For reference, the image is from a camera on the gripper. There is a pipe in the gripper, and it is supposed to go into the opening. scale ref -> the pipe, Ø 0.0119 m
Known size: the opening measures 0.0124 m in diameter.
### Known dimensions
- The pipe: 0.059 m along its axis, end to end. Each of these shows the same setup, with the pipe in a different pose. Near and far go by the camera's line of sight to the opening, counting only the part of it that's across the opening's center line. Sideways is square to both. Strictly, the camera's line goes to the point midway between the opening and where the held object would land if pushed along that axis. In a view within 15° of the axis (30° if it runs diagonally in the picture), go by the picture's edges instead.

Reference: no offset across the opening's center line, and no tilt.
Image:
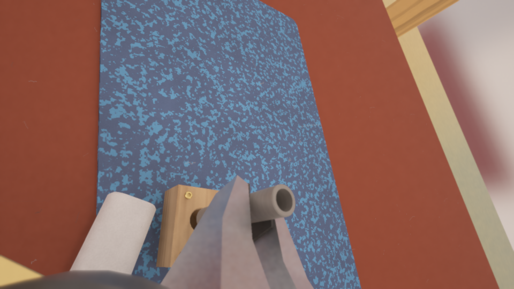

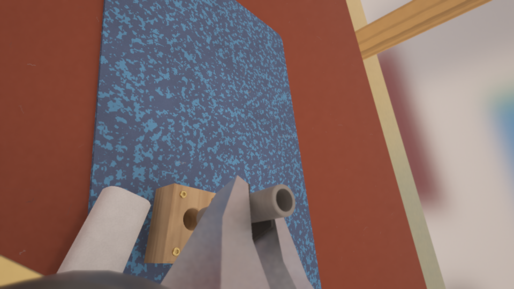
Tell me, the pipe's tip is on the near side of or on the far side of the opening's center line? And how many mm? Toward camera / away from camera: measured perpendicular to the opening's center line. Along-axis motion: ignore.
Near side, 1.7 mm

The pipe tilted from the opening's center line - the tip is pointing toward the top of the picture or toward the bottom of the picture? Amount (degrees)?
Down, 3°

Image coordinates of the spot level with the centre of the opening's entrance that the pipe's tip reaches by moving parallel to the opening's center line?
(190, 221)

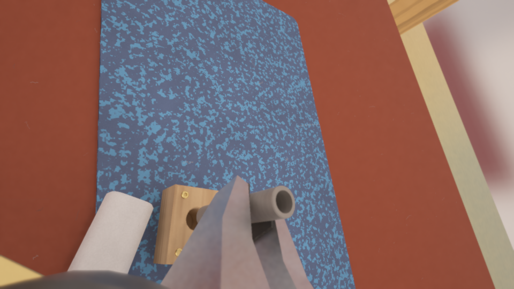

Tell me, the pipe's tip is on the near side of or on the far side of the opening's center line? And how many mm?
Near side, 0.2 mm

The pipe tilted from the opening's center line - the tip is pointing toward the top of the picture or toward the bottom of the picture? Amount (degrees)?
0°

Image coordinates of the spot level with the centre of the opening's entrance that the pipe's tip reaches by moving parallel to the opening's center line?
(196, 219)

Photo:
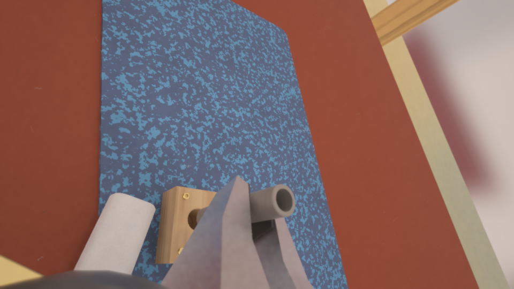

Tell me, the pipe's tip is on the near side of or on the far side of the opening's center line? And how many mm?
Near side, 4.0 mm

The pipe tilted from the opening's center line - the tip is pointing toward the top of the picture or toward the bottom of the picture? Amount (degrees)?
Up, 1°

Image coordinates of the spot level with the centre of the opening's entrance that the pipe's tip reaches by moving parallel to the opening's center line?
(192, 222)

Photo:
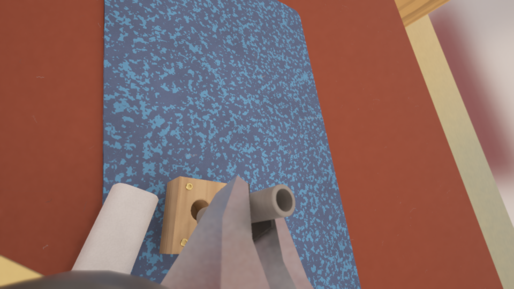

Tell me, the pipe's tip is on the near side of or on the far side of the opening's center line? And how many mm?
Near side, 3.3 mm

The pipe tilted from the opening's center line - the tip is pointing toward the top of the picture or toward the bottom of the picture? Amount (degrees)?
Down, 2°

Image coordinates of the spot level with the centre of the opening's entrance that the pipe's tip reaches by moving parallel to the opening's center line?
(197, 220)

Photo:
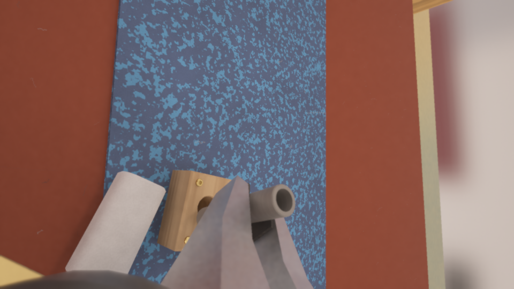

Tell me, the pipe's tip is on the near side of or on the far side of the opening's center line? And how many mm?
Near side, 2.5 mm

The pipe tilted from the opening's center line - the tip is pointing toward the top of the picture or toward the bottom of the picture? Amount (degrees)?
Down, 13°

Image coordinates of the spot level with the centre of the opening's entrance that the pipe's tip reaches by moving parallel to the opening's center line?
(201, 217)
